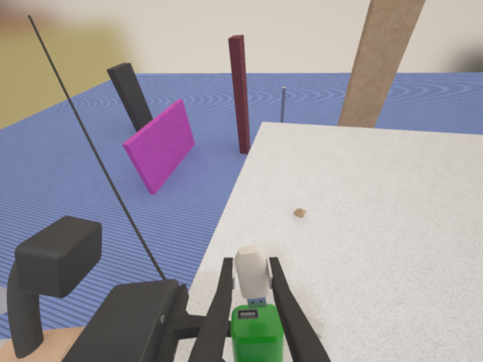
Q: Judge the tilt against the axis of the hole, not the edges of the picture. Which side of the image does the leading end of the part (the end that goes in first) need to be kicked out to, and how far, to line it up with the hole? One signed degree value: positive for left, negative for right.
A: 6°
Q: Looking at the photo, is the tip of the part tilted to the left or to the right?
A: To the right.
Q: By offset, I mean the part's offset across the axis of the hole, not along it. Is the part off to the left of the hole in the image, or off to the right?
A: It's off to the right.
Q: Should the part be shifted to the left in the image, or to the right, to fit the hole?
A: It should be shifted to the left.
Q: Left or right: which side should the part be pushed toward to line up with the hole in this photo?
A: left
